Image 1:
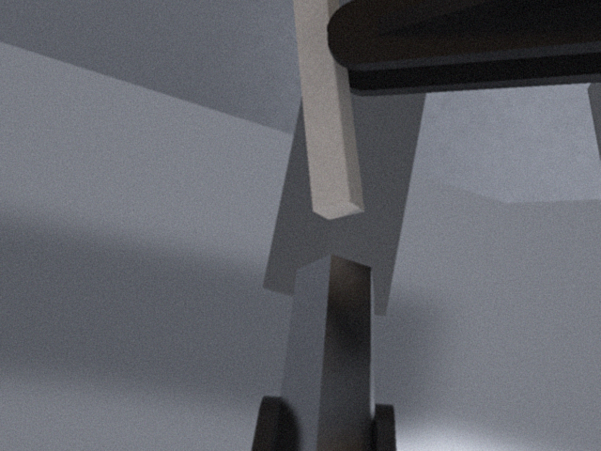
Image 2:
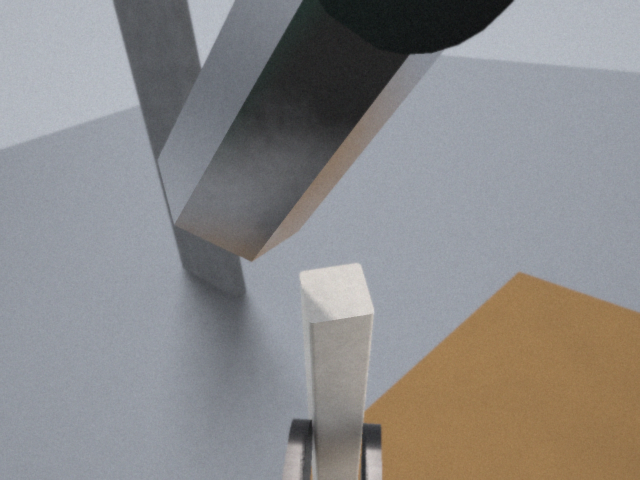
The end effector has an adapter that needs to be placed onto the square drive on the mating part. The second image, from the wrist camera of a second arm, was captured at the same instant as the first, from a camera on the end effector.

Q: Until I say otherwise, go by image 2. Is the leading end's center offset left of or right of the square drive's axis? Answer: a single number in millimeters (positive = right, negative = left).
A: -9.2
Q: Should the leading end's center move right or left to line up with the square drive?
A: right
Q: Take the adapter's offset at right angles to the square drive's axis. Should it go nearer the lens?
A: Yes
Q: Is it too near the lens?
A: No
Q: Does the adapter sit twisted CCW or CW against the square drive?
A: It sits twisted 18.1° CW.
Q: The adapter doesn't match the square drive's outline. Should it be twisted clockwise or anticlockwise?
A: anticlockwise
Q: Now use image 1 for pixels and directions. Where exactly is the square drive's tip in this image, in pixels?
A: [339, 211]
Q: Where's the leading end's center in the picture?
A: [336, 280]
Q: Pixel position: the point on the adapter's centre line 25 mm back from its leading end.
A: [327, 423]
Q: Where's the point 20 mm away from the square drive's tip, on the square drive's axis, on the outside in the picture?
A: [353, 342]
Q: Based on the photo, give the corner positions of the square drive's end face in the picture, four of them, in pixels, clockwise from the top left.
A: [311, 210], [350, 201], [365, 211], [329, 219]
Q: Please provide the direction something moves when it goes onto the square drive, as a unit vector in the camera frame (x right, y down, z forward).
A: [-0.08, -0.96, 0.28]
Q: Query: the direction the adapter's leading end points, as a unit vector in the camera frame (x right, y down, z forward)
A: [0.10, -0.70, 0.71]
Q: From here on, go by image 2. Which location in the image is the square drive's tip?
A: [335, 291]
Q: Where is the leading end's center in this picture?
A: [229, 199]
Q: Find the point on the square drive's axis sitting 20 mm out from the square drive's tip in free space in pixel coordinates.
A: [337, 126]
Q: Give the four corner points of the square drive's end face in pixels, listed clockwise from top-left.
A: [298, 271], [360, 262], [375, 313], [309, 323]
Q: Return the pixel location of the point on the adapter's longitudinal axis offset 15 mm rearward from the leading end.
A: [310, 72]
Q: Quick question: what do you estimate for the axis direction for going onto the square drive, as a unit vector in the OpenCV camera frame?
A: [0.01, 0.67, 0.74]
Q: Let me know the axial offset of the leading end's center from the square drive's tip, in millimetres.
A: 9.1 mm
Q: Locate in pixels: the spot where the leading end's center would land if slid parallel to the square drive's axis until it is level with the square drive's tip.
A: [240, 262]
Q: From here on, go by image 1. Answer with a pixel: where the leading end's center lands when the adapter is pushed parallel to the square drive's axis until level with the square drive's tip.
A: [330, 229]
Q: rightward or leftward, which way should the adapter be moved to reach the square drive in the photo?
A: rightward
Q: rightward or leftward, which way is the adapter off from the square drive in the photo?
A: leftward
